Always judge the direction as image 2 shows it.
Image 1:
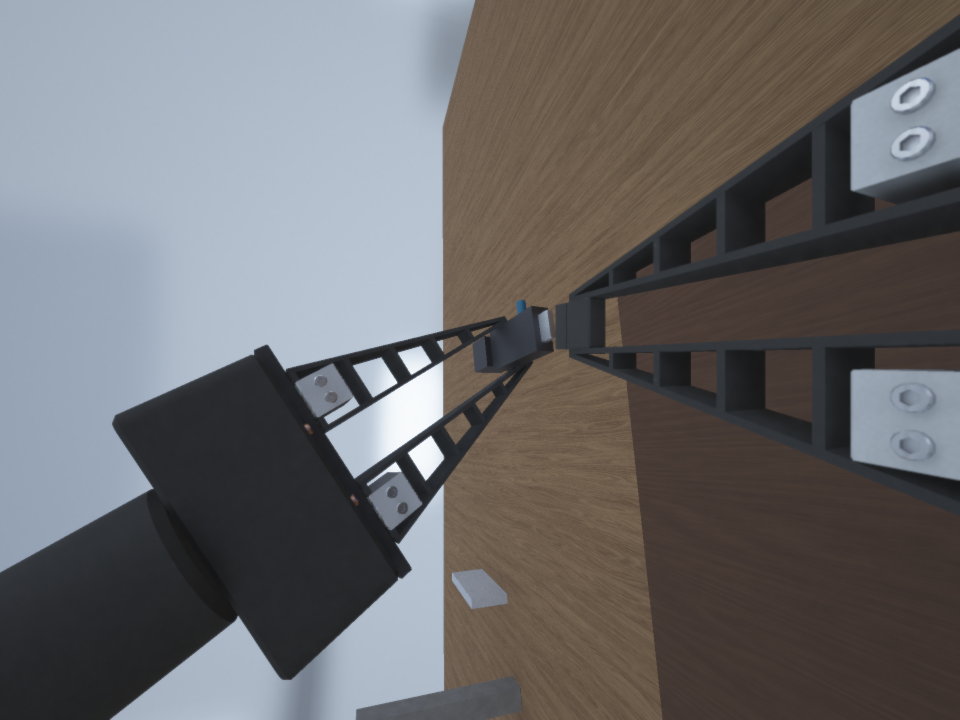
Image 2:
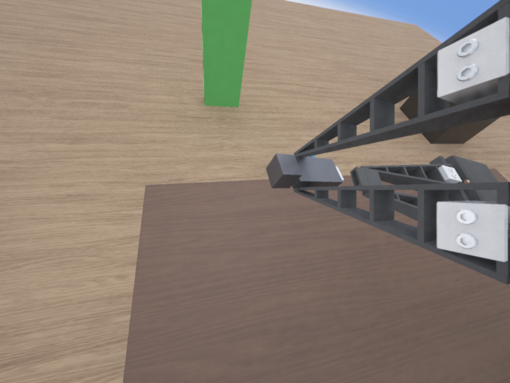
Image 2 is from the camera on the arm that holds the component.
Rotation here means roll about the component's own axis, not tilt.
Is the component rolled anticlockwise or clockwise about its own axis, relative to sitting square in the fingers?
Anticlockwise

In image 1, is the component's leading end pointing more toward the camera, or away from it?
Toward
